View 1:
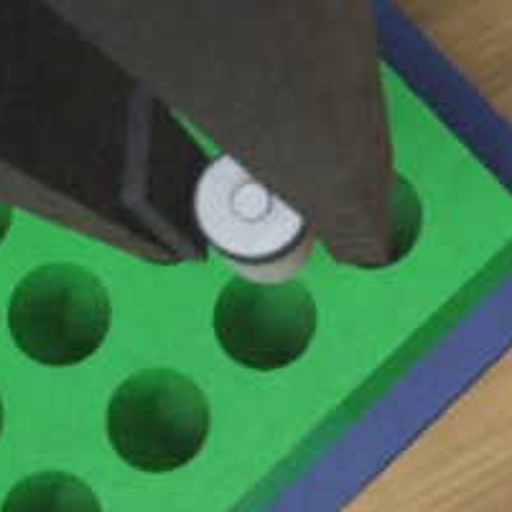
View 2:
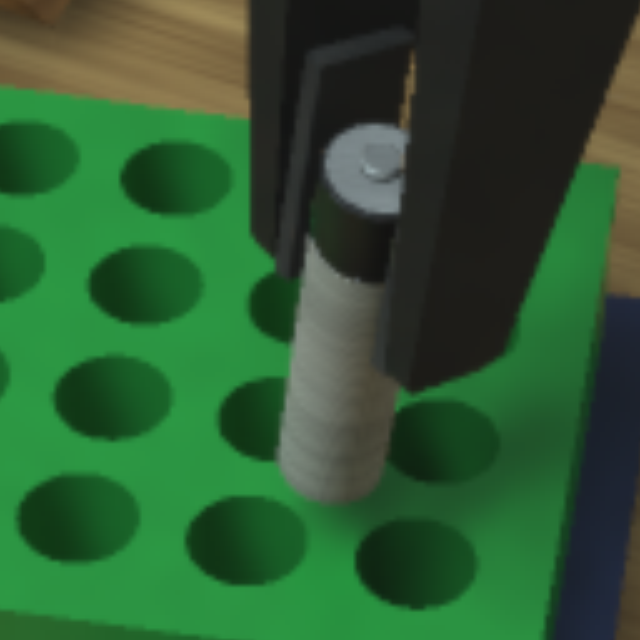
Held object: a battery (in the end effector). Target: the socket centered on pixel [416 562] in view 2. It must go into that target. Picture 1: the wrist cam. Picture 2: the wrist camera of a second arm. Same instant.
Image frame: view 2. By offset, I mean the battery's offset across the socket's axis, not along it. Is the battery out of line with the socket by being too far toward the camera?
No
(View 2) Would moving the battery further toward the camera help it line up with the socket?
Yes
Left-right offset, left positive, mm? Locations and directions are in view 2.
8.7 mm
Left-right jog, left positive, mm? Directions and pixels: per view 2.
-8.7 mm
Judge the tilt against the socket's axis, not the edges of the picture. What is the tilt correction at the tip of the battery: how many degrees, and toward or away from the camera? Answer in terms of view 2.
9.3° toward the camera
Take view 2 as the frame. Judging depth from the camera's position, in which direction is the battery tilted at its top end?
Toward the camera's position
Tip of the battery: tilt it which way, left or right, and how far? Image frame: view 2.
5.8° to the right
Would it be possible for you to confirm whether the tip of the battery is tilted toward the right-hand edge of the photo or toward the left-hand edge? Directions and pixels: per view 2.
It is tilted toward the left-hand edge.
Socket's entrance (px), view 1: (371, 217)
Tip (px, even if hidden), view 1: (268, 236)
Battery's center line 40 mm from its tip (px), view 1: (253, 206)
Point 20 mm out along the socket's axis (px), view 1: (339, 198)
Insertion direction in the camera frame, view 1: [0.00, 0.07, 1.00]
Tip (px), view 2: (330, 462)
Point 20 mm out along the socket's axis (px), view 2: (421, 420)
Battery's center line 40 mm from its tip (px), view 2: (375, 199)
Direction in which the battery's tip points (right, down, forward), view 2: [-0.16, 0.40, 0.90]
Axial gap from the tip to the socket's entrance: 7.5 mm
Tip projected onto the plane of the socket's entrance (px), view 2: (330, 513)
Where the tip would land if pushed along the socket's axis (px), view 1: (282, 242)
